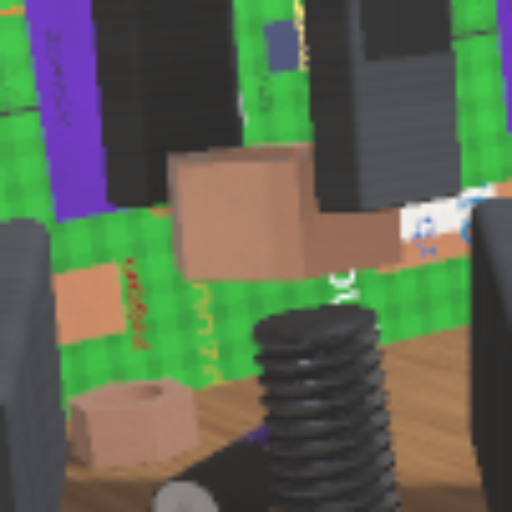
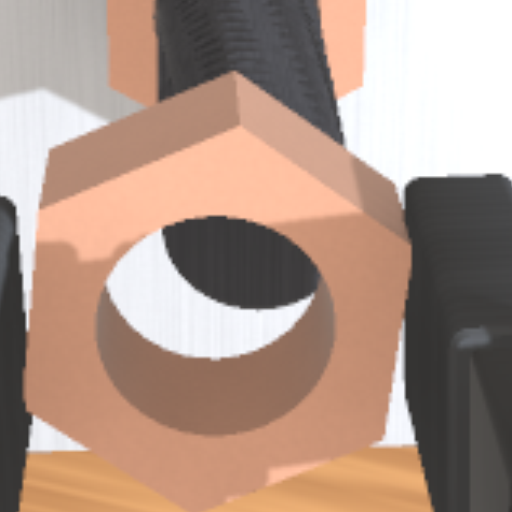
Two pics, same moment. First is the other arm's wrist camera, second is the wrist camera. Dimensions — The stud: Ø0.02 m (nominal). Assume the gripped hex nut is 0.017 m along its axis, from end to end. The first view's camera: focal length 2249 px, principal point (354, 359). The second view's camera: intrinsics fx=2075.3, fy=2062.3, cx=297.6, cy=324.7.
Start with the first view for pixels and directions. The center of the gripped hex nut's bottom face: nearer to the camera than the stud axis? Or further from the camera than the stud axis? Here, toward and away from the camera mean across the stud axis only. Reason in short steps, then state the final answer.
The first view: leading end at (286, 265), stud at (314, 318)
The second view: leading end at (212, 258), stud at (260, 225)
Let g be the gap along the axis, d the offset away from the first view's camera, and s the offset to the right in the first view
s ≈ -3.1 mm
In the first view it looks 8.4 mm out along the axis: 0.98 g + 0.21 d = 8.4
In the second view it looks 2.6 mm out along the axis: 0.42 g - 0.69 d - 0.59 s = 2.6
Solving: g = 7.8 mm, d = 3.6 mm
=> Further
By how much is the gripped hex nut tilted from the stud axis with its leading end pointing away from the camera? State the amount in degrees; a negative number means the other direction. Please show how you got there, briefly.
If it were straight, the gripped hex nut would be seen about 79° from end-on
It's seen about 83° from end-on
Its rear end leans 83 - 79 = 4° further from the camera, so its leading end points nearer to the camera
=> -4
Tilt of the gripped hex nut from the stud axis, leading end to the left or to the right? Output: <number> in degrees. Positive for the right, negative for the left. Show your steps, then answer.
Leading end at (286, 265)
10 mm back along its center line: (282, 199)
If it were straight, that would be at (278, 199)
The difference has a component of 3.4 px to the right
At about 6.73 px/mm, that's 3.4 / 6.73 = 0.5 mm
Its rear end leans asin(0.5 / 10) = 3° that way, so its leading end points to the left
=> -3
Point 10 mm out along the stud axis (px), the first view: (306, 252)
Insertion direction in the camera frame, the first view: [0.11, 0.97, 0.23]
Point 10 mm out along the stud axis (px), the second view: (265, 270)
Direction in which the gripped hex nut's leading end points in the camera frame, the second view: [-0.05, -0.39, 0.92]
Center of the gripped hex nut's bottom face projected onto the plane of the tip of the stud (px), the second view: (210, 223)
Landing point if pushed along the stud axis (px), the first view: (292, 316)
